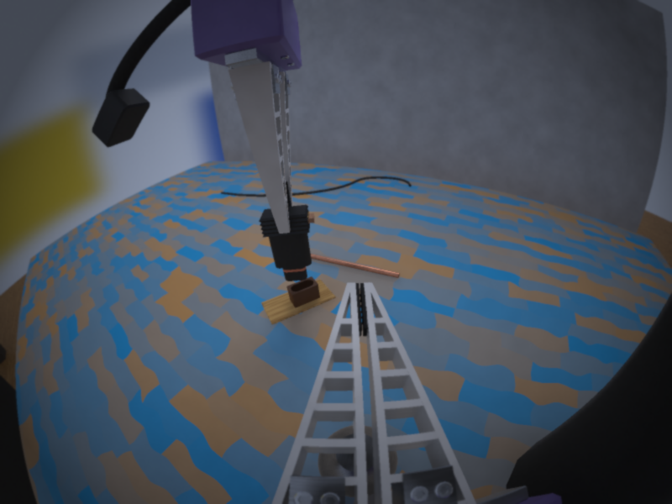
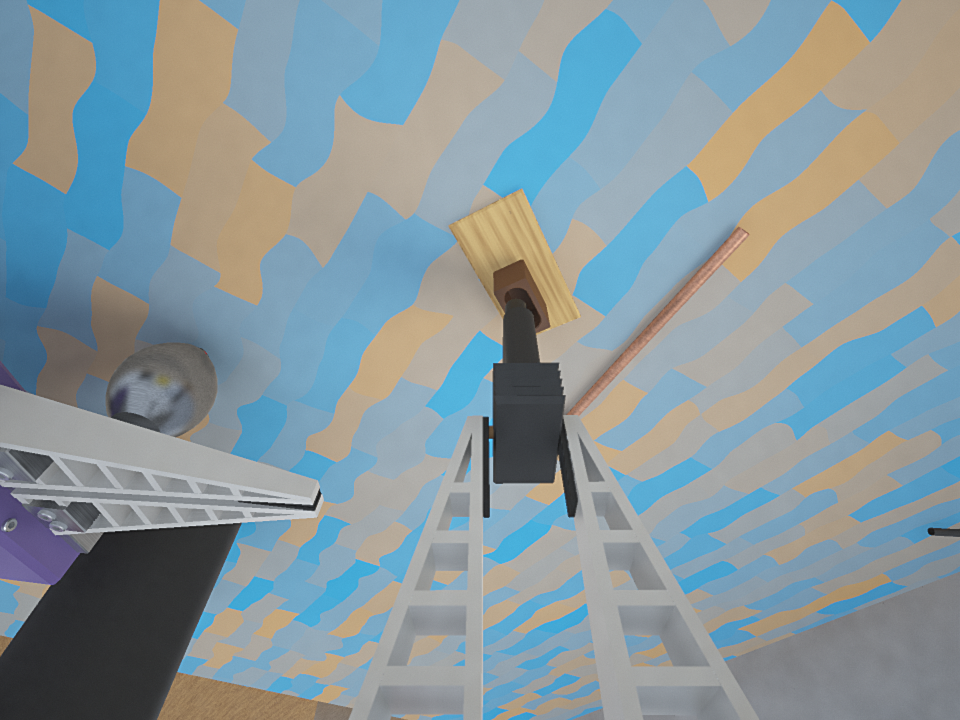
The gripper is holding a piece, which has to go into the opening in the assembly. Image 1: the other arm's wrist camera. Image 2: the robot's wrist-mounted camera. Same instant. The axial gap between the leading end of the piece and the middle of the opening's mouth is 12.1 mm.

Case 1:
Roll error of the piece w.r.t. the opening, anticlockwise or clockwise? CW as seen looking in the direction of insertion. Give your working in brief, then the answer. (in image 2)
Across its tip, its midline runs from (505, 320) to (525, 319)
Matched to the opening, that would run from (506, 323) to (524, 316)
So it's rolled about 27° clockwise
Final answer: Clockwise

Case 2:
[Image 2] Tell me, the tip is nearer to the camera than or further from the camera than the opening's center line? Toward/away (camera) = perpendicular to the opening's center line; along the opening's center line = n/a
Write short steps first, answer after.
Image 2: tip at (515, 320), opening at (522, 310)
Image 1: tip at (296, 278), opening at (302, 285)
Let g be the gap along the axis, d the offset away from image 2's camera, and s the offset to the right in image 2
s ≈ -3.4 mm
In image 2 it looks 3.4 mm out along the axis: 0.54 g + 0.84 d + 0.01 s = 3.4
In image 1 it looks 7.3 mm out along the axis: 0.77 g - 0.03 d + 0.63 s = 7.3
Solving: g = 12.1 mm, d = -3.7 mm
Final answer: Nearer

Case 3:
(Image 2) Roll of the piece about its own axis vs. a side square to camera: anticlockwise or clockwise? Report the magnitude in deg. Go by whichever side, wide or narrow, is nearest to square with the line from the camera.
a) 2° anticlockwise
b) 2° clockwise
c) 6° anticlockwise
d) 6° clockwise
d

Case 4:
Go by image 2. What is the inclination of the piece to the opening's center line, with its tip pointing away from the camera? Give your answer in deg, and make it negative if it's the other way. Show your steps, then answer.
Tip at (515, 320)
50 mm back along its center line: (523, 411)
If it were straight, that would be at (523, 411)
The difference has a component of 0.0 px further from the camera
At about 2.34 px/mm, that's 0.0 / 2.34 = 0.0 mm
Its tail end leans asin(0.0 / 50) = 0° that way
Final answer: 0
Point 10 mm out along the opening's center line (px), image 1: (300, 276)
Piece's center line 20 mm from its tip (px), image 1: (292, 259)
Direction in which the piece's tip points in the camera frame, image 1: [0.07, 0.83, 0.55]
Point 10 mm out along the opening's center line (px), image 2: (524, 323)
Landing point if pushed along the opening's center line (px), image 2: (513, 303)
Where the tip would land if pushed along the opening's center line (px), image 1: (298, 288)
